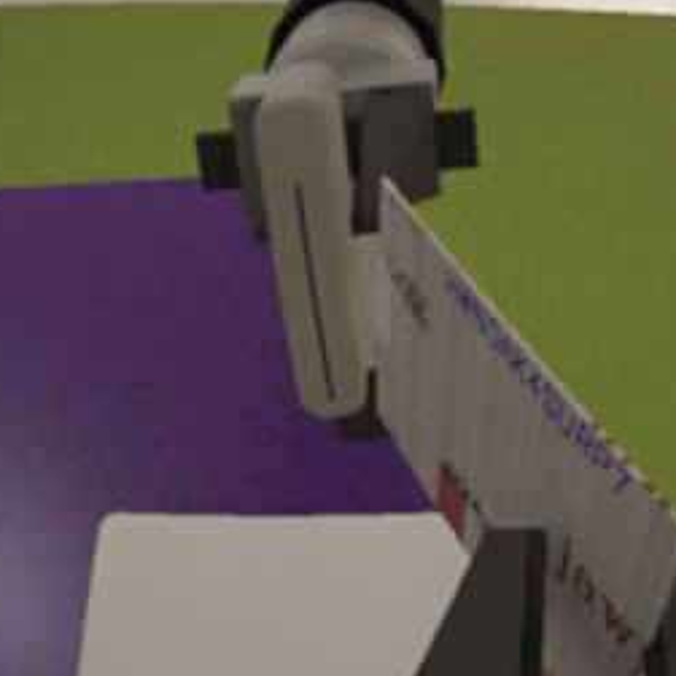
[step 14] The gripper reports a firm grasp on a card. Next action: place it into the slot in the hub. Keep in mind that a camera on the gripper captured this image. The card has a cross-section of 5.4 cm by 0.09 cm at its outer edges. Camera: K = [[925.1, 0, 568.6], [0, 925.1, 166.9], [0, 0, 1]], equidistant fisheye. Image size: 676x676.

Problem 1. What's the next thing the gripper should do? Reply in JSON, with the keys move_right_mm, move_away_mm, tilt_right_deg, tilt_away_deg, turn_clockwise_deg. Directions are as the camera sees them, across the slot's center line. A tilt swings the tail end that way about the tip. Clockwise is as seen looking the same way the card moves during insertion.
{"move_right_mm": -13.4, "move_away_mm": 16.1, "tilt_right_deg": -24, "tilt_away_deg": -7, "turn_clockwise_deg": -6}
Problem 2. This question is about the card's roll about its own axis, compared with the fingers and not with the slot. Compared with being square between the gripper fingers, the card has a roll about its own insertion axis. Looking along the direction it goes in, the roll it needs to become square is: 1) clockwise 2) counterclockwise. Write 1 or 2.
2
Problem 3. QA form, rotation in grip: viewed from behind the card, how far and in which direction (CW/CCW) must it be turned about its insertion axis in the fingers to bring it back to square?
10.1° CCW
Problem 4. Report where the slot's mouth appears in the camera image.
[314, 298]
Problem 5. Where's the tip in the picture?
[379, 304]
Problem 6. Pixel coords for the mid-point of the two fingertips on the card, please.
[592, 535]
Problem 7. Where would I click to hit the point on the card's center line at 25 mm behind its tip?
[436, 385]
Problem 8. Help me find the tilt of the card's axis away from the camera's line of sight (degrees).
41.8
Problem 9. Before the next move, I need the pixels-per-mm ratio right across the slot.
4.4
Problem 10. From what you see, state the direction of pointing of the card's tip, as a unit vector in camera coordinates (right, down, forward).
[-0.53, -0.44, 0.73]
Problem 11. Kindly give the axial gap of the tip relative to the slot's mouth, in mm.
31
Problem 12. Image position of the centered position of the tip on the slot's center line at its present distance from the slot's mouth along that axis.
[302, 368]
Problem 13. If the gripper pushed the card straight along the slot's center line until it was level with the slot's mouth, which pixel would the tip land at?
[381, 240]
